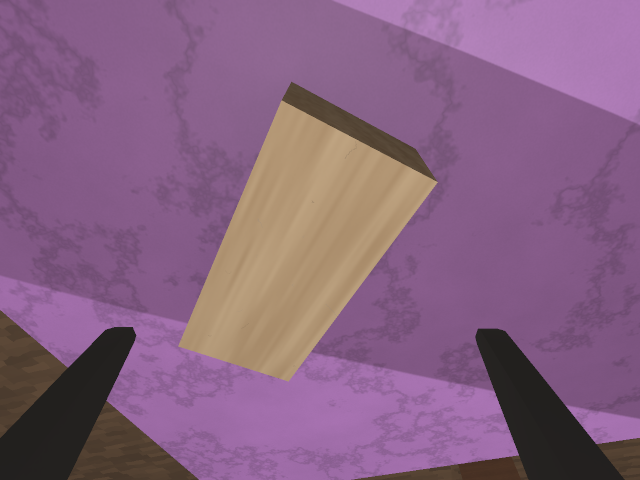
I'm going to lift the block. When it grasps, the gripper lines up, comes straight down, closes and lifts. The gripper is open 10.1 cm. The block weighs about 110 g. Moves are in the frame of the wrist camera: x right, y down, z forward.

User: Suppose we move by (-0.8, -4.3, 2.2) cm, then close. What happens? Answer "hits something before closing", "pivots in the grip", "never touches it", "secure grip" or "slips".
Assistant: secure grip

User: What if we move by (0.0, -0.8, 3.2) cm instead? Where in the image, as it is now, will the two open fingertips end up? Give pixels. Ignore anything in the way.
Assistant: (178, 289) and (438, 289)

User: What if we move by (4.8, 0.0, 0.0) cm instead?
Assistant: (294, 330) and (639, 331)
